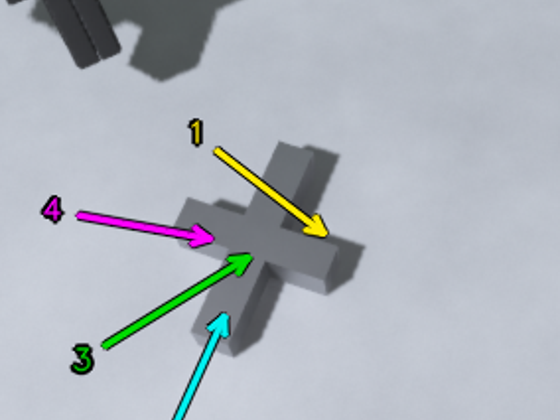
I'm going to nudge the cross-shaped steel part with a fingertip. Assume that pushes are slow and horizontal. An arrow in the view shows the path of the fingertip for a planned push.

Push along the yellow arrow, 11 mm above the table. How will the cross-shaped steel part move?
It slides, and turns clockwise by about 50° (seen from above).
